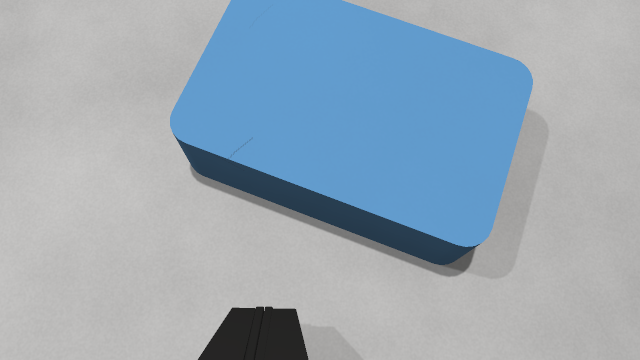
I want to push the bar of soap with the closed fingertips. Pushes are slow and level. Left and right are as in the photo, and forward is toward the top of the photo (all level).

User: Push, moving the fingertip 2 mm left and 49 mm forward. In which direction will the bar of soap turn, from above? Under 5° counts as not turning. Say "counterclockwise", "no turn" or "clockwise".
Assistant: clockwise

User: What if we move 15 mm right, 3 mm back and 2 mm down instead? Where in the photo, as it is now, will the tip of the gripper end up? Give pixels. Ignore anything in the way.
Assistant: (325, 341)
